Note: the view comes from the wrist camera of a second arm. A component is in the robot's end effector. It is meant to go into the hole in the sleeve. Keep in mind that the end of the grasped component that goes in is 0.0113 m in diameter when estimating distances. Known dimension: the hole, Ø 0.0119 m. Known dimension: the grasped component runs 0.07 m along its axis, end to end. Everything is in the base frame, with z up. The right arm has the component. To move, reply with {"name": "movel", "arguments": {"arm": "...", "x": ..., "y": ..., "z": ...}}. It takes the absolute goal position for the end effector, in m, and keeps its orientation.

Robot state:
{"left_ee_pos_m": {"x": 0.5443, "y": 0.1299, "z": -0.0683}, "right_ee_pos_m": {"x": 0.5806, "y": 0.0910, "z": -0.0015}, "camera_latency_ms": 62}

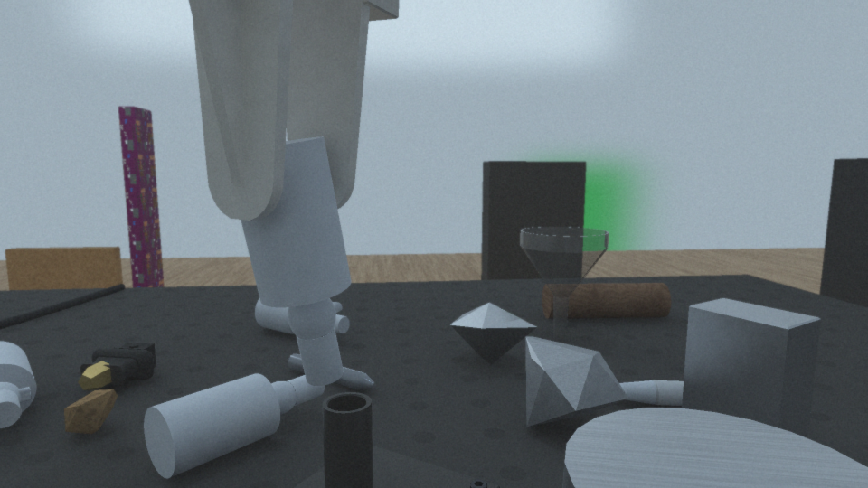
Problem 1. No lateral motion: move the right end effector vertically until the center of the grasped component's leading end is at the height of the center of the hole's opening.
{"name": "movel", "arguments": {"arm": "right", "x": 0.5806, "y": 0.0910, "z": -0.0113}}
